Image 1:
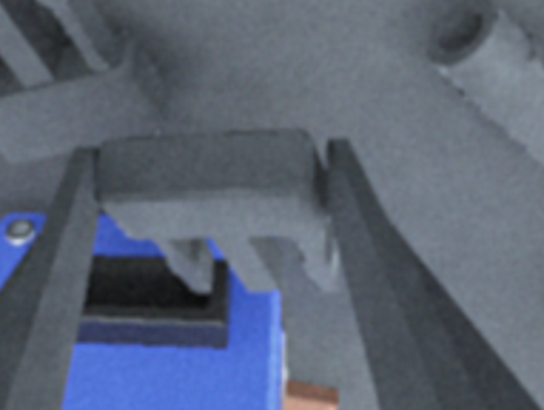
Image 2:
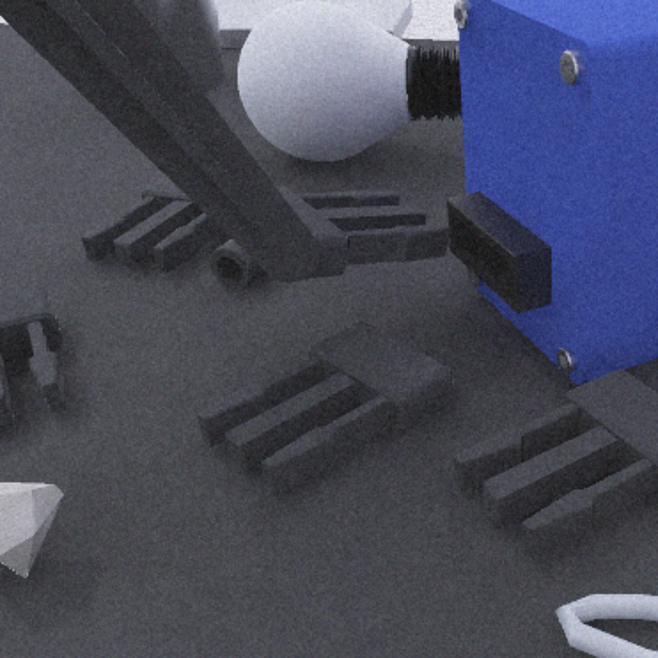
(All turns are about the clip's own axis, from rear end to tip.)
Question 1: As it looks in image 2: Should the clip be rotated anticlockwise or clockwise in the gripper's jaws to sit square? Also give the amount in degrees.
anticlockwise, 6°

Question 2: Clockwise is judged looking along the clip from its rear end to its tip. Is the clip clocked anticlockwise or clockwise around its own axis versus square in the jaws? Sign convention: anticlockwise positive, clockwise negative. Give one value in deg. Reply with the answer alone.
-6

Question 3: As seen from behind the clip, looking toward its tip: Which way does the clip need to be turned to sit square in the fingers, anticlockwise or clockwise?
anticlockwise
